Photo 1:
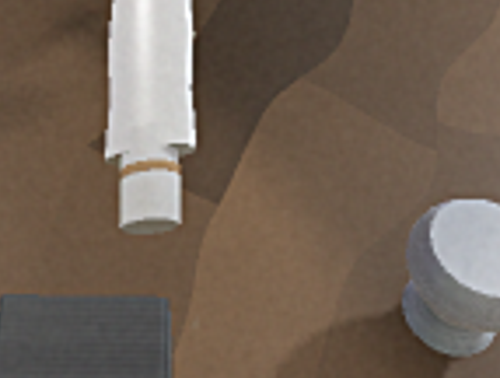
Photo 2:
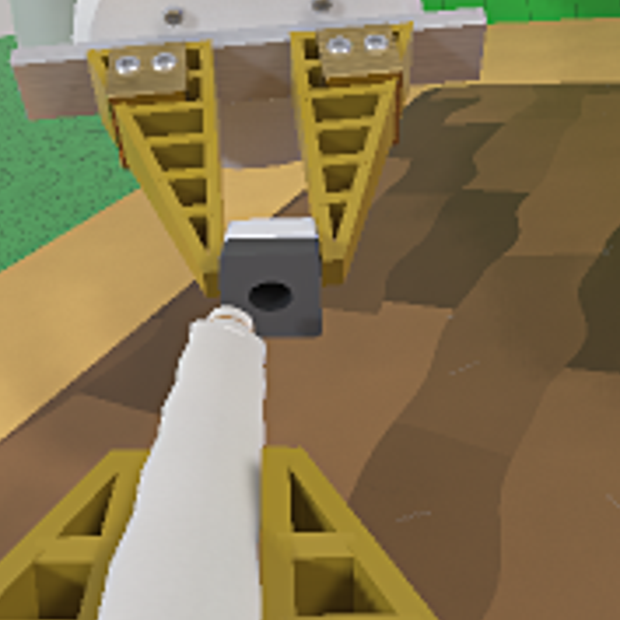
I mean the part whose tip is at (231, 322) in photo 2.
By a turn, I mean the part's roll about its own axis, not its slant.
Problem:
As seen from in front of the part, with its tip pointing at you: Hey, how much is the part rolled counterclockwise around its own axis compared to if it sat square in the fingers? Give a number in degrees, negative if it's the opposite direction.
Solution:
18
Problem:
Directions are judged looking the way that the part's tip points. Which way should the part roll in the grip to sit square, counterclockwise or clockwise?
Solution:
Counterclockwise
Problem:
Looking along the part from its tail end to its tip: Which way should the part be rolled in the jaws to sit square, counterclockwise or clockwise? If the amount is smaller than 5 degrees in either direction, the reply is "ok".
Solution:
Counterclockwise
